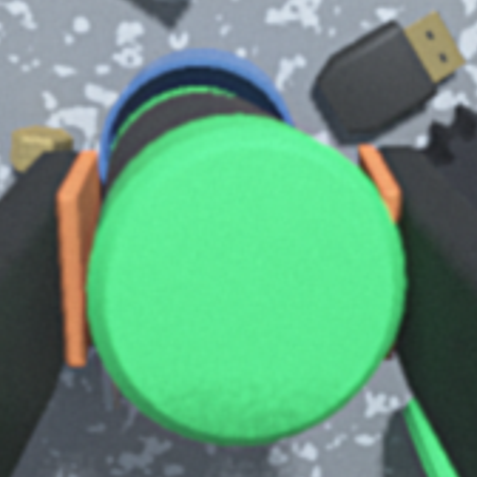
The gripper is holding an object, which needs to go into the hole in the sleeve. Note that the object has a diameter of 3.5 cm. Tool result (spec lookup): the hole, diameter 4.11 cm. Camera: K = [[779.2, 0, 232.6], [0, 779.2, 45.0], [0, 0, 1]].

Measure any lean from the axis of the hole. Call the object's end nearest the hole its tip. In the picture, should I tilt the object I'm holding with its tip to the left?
No
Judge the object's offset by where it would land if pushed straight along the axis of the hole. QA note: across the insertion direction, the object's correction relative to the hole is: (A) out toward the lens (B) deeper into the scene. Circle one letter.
B
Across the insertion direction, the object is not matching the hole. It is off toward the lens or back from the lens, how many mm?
Toward the lens, 1 mm.
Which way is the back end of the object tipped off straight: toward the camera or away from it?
The back end is tipped toward the camera.
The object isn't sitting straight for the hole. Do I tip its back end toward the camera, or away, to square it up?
Away
